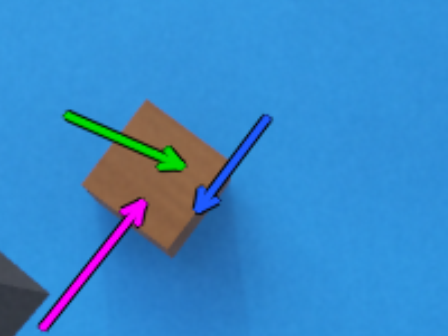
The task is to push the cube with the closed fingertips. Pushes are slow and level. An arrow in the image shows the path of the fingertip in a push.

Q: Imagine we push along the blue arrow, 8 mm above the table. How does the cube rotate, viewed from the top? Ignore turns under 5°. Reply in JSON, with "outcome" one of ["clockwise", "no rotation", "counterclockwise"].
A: {"outcome": "clockwise"}
